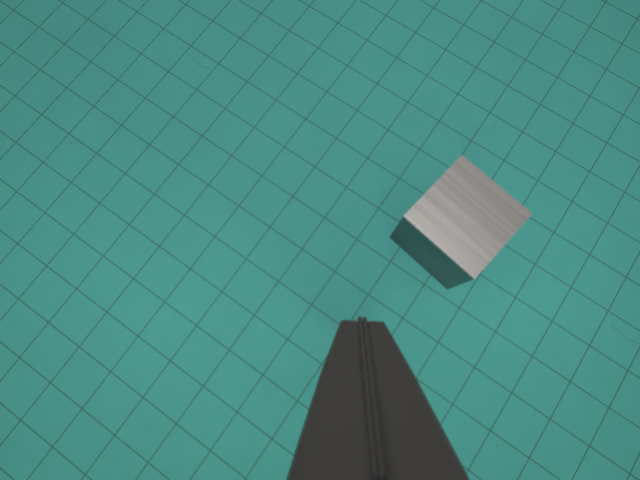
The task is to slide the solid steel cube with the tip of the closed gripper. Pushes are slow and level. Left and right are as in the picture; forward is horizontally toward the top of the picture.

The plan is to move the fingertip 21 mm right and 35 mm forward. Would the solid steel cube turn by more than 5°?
Yes

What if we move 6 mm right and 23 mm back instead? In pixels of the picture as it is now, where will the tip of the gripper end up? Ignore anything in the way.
(386, 436)

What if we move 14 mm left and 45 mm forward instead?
(308, 177)

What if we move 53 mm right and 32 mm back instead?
(584, 478)
